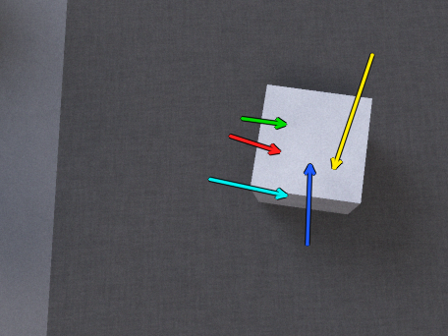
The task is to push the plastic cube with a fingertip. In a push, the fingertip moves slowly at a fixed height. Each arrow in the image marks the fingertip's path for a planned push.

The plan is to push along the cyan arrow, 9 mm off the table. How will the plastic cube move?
It slides, and turns counterclockwise by about 25° (seen from above).
